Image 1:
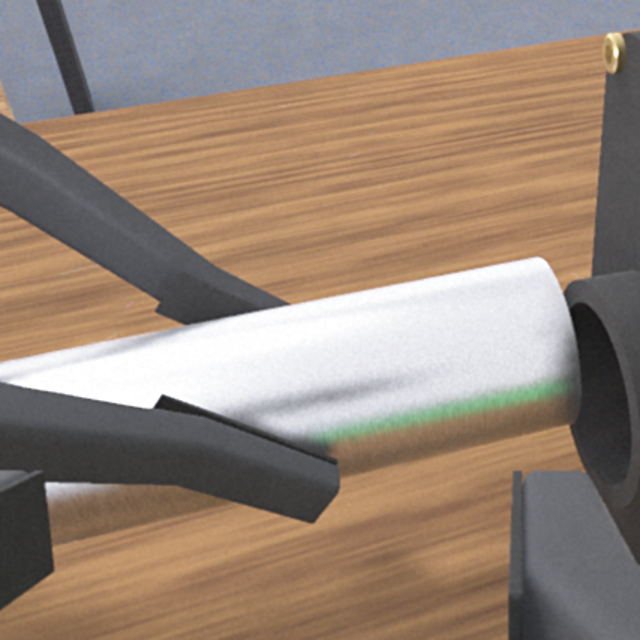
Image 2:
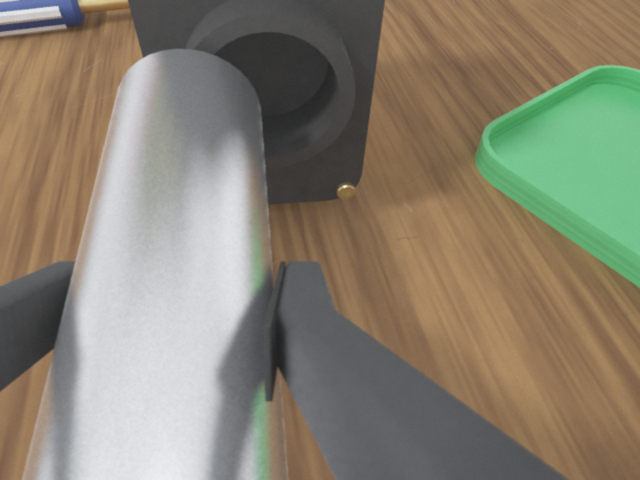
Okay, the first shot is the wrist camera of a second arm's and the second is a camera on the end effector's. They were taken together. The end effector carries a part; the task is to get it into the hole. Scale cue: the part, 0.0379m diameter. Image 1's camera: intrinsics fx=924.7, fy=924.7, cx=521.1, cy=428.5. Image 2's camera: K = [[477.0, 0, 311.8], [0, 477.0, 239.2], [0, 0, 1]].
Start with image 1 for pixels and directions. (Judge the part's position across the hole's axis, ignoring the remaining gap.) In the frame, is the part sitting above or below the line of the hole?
Above
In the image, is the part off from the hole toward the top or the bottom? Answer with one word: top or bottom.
top
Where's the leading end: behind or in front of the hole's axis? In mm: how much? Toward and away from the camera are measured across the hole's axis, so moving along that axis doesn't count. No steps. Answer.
behind, 17.2 mm
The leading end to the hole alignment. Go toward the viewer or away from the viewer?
toward
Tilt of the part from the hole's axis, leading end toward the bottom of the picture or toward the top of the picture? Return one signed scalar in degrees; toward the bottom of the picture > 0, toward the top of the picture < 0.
-1
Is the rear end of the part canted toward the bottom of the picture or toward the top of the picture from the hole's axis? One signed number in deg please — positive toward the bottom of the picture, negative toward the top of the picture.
+1
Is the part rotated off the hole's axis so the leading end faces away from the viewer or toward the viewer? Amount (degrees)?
toward, 1°
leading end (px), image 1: x=551, y=341
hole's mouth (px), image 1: x=594, y=395
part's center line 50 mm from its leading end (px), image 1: x=328, y=390
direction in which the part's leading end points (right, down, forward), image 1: [0.95, -0.22, 0.21]
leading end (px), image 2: x=191, y=114
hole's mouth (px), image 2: x=269, y=101
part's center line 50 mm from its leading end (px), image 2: x=179, y=262
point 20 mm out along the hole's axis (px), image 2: x=273, y=146
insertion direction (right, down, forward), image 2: [-0.11, -0.75, 0.65]
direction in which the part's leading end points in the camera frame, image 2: [-0.11, -0.77, 0.62]
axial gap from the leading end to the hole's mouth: 1.9 mm
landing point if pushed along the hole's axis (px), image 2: x=191, y=110
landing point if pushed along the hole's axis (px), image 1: x=559, y=340
